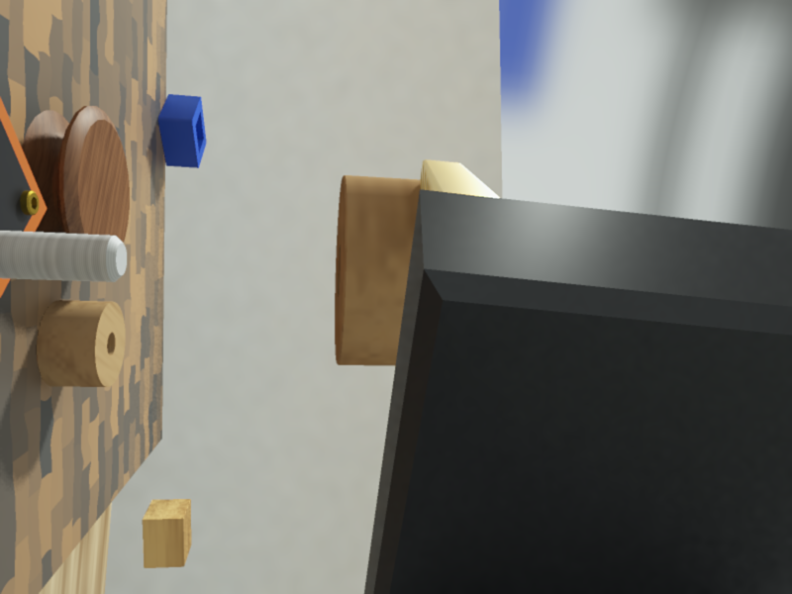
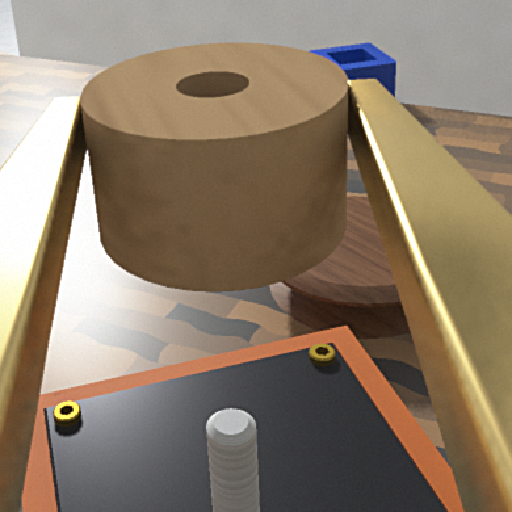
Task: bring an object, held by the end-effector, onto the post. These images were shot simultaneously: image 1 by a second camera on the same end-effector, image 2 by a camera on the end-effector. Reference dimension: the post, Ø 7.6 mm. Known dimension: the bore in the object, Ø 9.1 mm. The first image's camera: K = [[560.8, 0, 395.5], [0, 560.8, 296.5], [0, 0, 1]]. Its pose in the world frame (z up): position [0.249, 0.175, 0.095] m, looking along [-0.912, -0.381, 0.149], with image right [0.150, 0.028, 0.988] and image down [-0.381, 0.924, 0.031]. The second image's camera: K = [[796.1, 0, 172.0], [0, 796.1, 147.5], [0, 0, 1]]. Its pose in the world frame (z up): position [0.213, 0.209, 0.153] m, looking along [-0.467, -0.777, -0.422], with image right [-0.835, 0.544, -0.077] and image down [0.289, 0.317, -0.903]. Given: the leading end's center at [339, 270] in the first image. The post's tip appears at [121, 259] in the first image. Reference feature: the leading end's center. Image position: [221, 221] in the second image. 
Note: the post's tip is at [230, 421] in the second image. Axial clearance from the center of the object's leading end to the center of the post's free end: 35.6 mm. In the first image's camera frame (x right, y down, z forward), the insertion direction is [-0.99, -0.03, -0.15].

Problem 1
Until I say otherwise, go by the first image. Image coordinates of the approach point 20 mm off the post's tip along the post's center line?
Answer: [246, 264]
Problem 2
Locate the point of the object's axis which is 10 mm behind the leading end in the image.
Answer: [396, 272]
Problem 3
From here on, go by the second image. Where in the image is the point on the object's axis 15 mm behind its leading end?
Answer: [214, 117]
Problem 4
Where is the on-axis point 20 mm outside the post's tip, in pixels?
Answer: [224, 314]
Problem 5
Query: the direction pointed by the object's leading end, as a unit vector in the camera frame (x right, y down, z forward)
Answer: [0.08, 0.90, 0.42]
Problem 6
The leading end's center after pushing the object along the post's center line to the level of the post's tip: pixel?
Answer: [233, 423]
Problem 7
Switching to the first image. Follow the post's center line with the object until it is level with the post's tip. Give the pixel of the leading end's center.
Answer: [120, 262]
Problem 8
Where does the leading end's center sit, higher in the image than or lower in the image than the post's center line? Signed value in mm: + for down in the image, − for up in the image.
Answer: 0.5
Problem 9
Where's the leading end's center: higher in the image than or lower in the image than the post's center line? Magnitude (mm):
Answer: lower, 0.5 mm
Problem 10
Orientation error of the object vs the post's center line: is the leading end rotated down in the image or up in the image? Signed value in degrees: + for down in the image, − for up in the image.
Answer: 0
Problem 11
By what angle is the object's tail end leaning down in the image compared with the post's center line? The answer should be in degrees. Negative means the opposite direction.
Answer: 0
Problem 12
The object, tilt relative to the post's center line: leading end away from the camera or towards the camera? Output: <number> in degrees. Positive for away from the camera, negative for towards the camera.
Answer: 0
